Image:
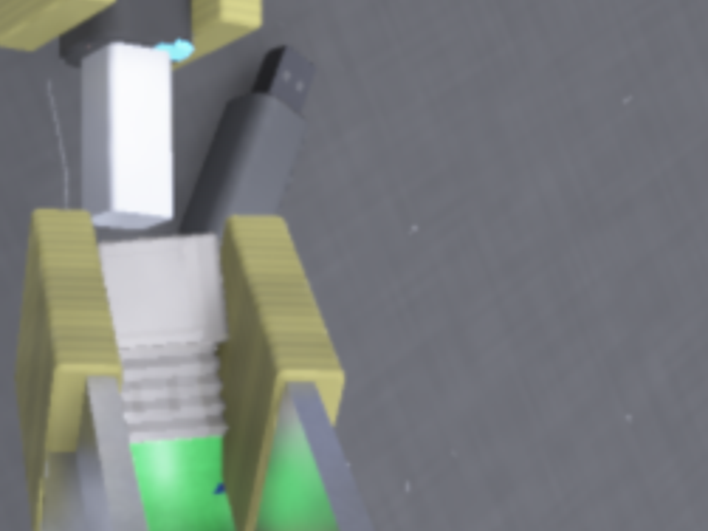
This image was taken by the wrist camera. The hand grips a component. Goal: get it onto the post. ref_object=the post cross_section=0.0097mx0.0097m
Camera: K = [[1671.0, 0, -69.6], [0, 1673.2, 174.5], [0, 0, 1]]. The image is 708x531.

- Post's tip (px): (126, 220)
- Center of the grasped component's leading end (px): (143, 246)
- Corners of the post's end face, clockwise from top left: (77, 222), (113, 209), (176, 217), (139, 230)
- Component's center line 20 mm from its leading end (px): (163, 427)
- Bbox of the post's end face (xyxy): [77, 209, 176, 230]
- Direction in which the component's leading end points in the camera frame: [-0.09, -0.98, 0.18]
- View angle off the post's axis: 78°
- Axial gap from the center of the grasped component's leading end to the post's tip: 10.6 mm
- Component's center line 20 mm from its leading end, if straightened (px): (145, 427)
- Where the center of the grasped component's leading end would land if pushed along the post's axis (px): (142, 154)
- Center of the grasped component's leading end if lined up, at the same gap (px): (127, 298)
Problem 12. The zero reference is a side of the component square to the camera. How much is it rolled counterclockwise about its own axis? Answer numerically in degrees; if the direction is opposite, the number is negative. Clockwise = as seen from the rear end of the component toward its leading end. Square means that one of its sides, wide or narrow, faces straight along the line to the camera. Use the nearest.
-11
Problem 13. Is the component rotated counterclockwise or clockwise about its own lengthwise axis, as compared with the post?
Counterclockwise
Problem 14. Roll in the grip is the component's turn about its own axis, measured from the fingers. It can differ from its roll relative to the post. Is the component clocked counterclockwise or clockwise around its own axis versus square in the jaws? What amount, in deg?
0°
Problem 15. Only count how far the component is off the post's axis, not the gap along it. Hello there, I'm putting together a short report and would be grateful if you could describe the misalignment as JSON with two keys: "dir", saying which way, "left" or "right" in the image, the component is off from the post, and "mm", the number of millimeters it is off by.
{"dir": "right", "mm": 2.0}
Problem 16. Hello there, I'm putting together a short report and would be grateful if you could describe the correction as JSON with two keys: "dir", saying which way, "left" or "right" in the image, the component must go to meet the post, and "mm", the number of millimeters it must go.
{"dir": "left", "mm": 2.0}
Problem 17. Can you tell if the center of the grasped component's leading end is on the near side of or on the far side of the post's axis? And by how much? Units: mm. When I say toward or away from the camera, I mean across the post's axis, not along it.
35.2 mm to the near side
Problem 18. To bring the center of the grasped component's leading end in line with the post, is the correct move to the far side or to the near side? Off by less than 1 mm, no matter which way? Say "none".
Far side
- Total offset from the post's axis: 35.3 mm
